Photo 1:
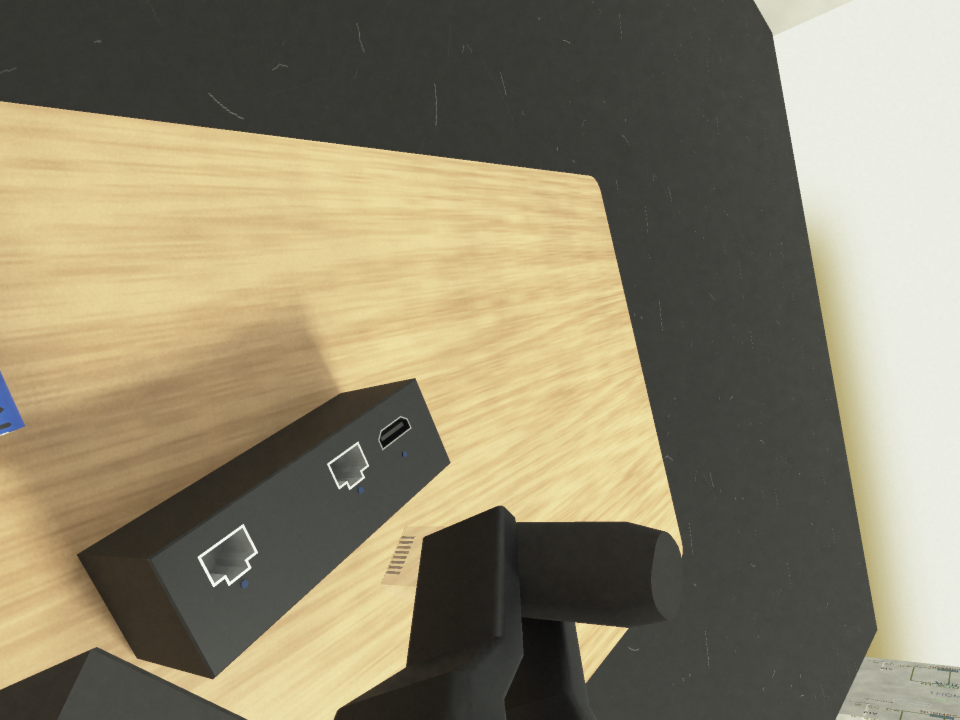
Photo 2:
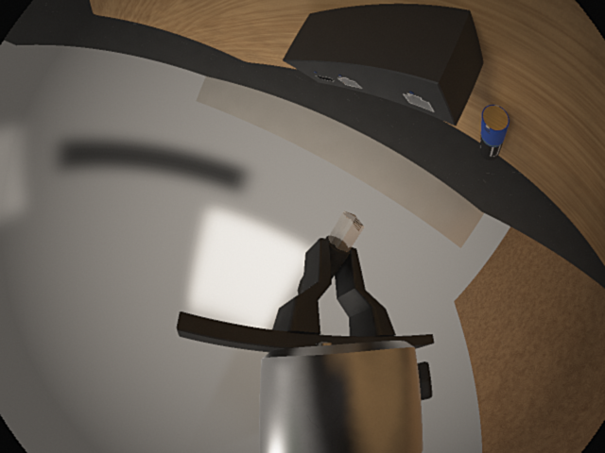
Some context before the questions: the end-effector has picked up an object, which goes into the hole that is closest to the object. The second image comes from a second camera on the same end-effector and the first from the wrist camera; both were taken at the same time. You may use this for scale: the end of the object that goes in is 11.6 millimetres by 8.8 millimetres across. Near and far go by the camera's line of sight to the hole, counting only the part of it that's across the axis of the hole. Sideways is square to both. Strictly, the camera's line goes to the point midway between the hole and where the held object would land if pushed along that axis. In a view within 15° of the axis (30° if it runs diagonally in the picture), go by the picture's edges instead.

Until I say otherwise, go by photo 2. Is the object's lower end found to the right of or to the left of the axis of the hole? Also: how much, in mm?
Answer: 0 mm

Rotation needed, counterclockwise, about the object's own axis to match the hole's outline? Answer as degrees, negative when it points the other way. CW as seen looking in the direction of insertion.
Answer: -26

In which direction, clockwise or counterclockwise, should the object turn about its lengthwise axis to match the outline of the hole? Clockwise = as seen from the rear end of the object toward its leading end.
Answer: Clockwise
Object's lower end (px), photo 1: [403, 563]
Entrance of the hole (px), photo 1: [228, 554]
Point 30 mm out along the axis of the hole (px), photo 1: [302, 558]
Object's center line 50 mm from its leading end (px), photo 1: [653, 574]
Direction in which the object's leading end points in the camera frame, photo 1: [-0.78, 0.16, 0.61]
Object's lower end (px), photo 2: [354, 218]
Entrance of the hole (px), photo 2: [418, 102]
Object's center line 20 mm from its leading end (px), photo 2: [333, 251]
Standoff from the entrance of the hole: 61 mm
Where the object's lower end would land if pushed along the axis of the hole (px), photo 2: [418, 102]
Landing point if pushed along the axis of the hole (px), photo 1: [228, 555]

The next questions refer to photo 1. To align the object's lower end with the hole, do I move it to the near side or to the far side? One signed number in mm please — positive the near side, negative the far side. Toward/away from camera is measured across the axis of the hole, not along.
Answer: 0
